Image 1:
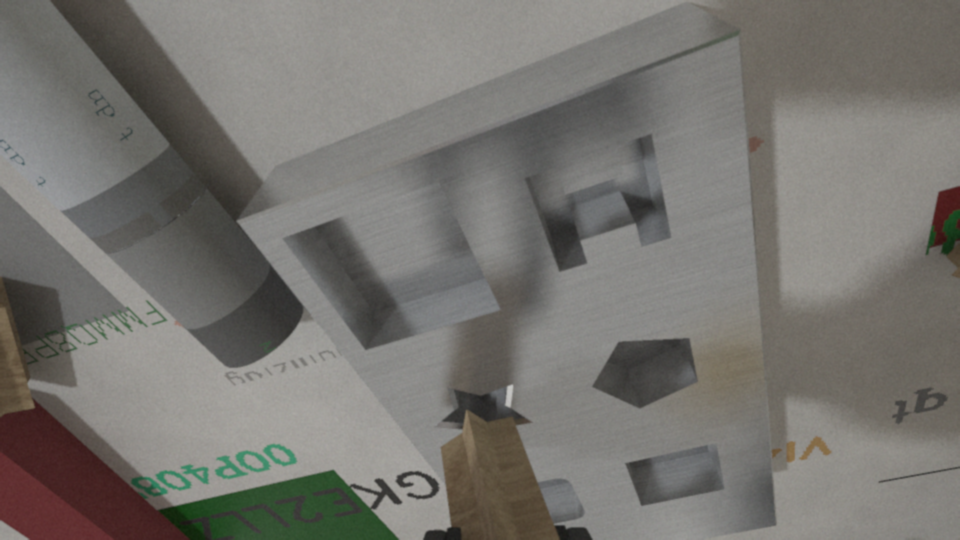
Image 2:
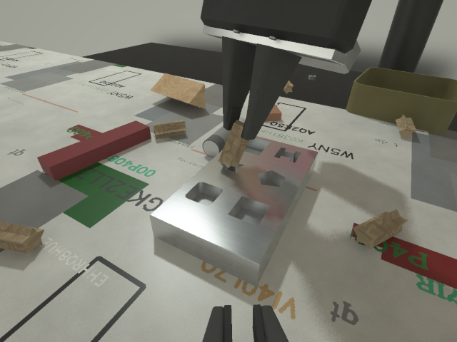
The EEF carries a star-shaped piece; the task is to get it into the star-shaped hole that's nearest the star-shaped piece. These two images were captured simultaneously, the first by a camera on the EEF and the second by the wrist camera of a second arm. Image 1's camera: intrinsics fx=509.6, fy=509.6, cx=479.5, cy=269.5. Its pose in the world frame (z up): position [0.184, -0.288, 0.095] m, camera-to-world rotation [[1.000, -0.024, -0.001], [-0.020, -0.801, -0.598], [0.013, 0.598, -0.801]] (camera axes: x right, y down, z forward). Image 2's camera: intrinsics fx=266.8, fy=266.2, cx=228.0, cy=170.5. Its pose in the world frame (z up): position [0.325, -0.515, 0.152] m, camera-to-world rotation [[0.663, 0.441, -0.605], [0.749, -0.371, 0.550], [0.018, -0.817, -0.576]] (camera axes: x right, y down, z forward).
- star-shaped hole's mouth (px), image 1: [482, 414]
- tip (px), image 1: [480, 441]
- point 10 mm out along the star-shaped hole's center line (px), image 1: [483, 453]
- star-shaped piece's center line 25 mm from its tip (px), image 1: [502, 526]
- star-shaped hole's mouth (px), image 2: [230, 165]
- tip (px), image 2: [227, 162]
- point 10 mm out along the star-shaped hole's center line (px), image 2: [231, 155]
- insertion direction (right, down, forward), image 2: [-0.02, 0.82, 0.58]
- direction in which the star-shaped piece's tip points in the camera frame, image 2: [-0.36, 0.82, 0.45]
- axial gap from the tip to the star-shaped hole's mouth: 4.4 mm
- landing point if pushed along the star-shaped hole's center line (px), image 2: [227, 167]
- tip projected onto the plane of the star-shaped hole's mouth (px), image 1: [480, 424]

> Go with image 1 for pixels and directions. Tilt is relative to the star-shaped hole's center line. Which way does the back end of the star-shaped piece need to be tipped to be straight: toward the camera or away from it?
The back end needs to be tipped away from the camera.

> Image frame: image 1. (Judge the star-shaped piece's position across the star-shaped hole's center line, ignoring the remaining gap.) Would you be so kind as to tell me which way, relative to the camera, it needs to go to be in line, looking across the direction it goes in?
Toward the camera

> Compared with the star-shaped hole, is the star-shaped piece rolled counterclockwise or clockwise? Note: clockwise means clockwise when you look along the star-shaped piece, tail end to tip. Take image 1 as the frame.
clockwise

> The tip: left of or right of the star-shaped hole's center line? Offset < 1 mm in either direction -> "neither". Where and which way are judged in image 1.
neither

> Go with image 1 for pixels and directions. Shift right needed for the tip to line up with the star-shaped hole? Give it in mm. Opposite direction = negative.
0.5

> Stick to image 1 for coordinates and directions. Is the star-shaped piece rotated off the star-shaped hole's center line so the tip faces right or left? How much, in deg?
left, 8.5°

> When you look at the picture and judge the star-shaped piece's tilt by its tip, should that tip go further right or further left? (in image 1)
The tip should go further right.

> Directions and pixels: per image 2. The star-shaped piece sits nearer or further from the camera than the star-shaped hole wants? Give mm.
Nearer, 2.1 mm.

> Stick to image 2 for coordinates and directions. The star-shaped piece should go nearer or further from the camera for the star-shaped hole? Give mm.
Further, 2.1 mm.
